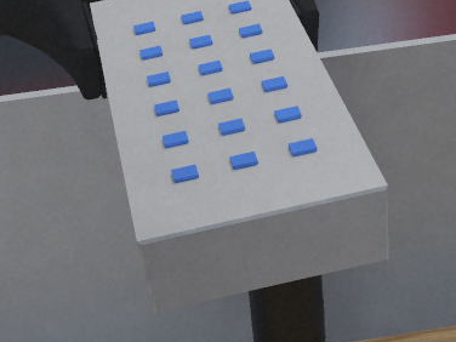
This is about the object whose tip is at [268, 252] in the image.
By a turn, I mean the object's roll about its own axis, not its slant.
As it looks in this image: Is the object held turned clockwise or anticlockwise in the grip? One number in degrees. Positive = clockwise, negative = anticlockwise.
-5
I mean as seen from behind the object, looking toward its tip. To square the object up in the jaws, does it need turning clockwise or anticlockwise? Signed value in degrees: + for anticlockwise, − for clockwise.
+5
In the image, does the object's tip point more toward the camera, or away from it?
Toward
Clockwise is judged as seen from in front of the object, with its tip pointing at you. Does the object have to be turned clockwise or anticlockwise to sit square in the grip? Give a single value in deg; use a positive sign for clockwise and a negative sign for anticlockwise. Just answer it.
+5
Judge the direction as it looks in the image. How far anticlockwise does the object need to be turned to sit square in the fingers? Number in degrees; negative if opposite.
-5
